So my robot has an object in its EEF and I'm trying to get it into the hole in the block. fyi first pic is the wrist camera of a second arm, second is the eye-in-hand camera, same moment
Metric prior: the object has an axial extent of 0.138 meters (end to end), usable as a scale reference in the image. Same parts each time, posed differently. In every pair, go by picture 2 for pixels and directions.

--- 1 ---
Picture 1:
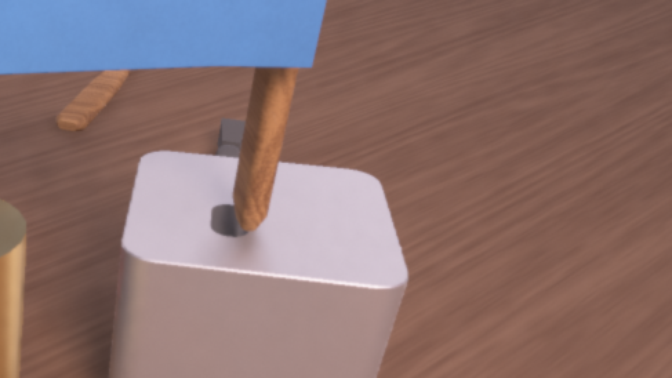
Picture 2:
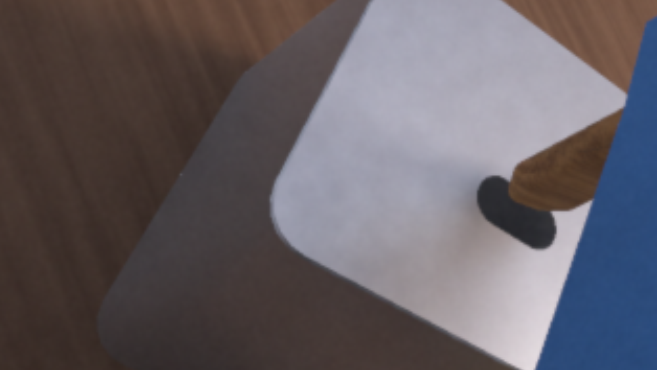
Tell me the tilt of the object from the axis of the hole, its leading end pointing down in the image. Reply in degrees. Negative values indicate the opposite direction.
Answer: -1

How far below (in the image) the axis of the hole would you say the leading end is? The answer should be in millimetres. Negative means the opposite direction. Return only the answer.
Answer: -1.5

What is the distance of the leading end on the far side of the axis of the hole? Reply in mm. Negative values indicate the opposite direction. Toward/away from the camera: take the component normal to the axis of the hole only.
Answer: 3.0
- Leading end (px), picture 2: (527, 195)
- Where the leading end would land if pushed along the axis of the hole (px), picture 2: (526, 196)
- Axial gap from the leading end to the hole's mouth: 0.3 mm

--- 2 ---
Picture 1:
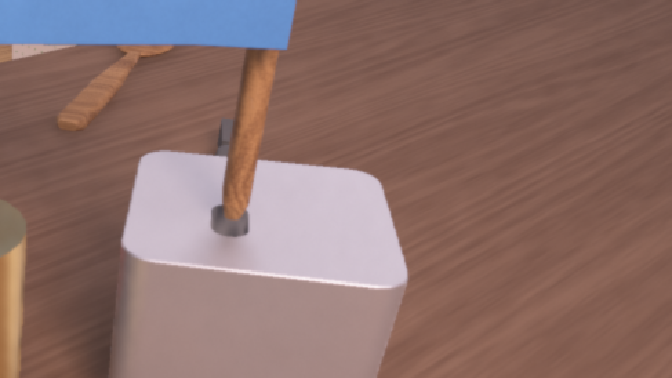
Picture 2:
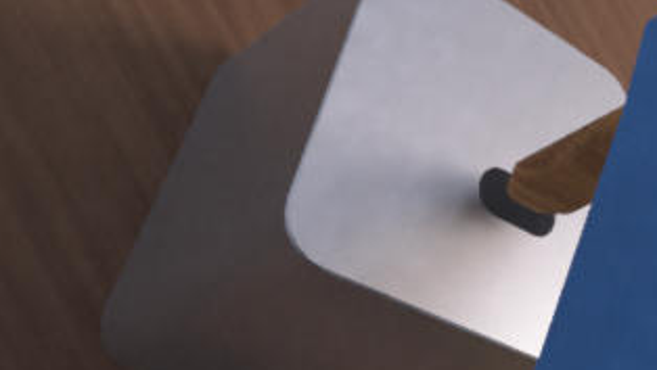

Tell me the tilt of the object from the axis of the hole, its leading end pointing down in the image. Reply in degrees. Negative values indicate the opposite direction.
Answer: 0

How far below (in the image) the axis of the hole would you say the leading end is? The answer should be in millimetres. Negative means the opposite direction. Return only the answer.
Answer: -0.2

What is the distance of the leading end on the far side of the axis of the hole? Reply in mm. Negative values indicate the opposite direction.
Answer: 0.1
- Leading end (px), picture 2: (527, 196)
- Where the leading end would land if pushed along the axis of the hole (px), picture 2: (518, 201)
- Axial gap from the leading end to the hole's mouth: 1.9 mm

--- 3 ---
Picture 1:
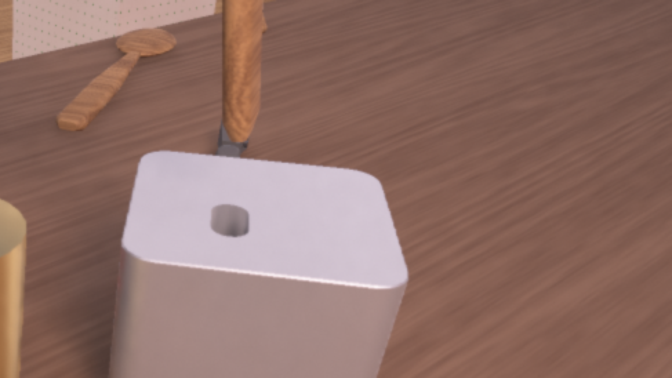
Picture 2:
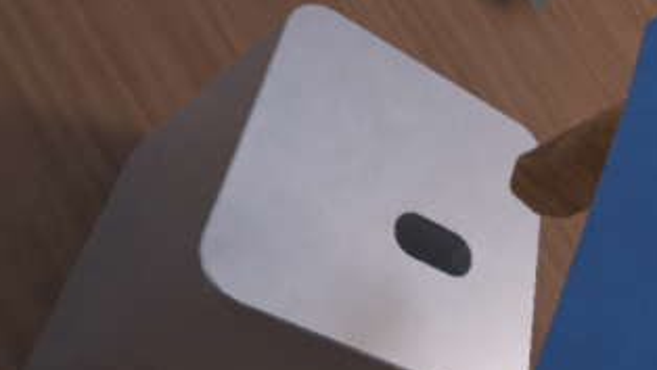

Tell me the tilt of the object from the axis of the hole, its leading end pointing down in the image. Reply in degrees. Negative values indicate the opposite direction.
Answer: -6

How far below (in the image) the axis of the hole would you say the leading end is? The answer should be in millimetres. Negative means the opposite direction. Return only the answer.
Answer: 2.0

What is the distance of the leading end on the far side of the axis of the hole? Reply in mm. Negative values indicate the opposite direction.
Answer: 0.4
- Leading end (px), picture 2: (527, 195)
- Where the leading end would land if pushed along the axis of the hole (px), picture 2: (442, 253)
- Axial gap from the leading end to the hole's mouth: 19.3 mm

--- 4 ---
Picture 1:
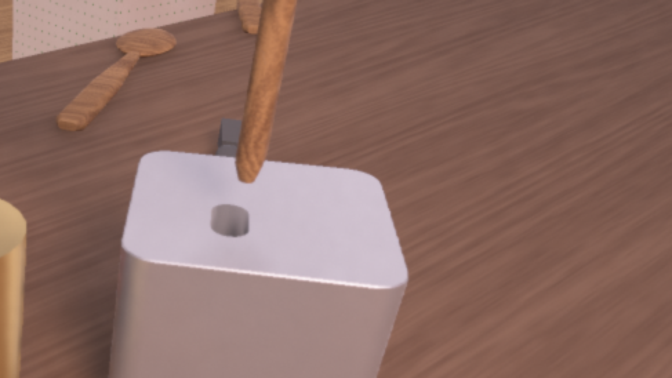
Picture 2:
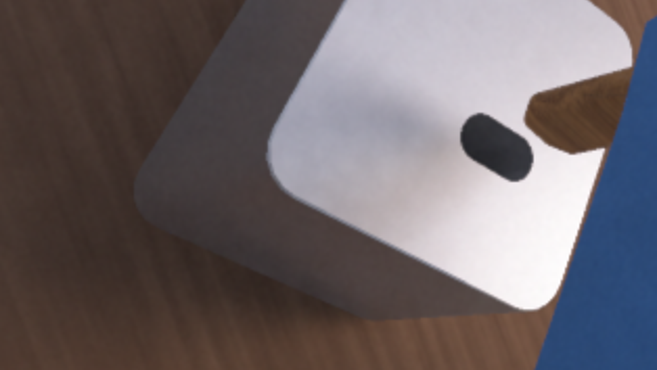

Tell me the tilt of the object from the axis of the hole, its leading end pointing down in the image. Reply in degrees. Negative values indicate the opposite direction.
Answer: 0

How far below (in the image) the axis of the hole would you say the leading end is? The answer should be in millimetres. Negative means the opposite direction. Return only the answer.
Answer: -1.6

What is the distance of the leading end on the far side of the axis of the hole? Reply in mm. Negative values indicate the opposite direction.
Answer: 1.2
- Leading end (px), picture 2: (541, 127)
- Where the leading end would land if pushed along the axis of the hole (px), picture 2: (501, 136)
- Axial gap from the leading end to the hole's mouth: 10.2 mm

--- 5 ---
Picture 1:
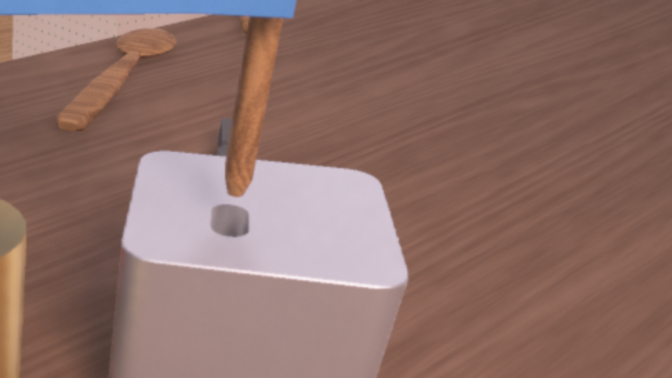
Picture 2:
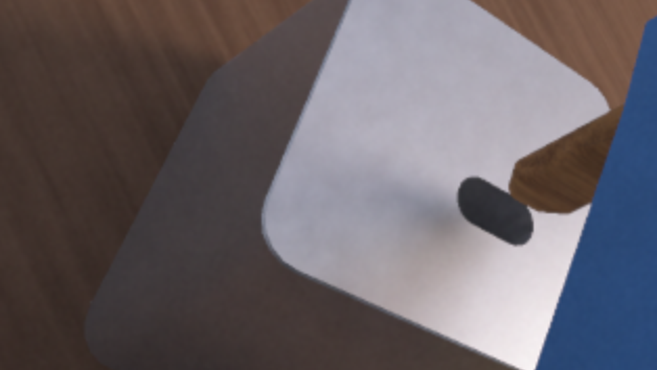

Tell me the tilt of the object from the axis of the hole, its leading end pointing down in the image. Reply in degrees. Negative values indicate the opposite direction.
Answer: 0

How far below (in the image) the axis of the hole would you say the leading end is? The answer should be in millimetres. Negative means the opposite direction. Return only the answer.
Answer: 0.0

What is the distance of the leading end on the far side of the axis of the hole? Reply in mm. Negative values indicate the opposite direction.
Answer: 0.0
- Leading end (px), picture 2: (527, 195)
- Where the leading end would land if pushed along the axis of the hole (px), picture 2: (496, 211)
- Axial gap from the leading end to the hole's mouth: 7.1 mm
